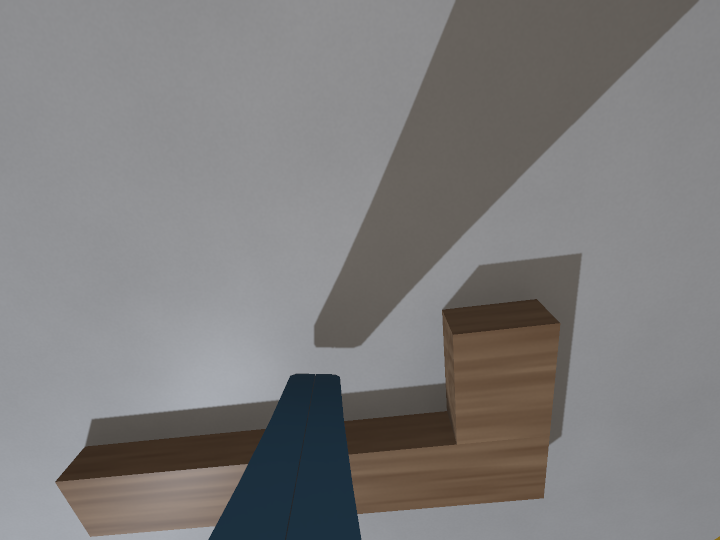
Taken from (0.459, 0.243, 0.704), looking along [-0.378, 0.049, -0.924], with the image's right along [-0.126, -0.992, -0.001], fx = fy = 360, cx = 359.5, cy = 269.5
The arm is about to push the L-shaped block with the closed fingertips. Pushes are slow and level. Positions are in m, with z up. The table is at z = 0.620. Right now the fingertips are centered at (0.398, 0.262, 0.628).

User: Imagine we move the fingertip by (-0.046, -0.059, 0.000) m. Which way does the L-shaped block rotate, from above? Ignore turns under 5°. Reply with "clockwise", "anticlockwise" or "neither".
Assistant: clockwise

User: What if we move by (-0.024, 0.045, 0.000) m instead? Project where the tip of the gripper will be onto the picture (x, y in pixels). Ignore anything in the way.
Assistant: (179, 462)
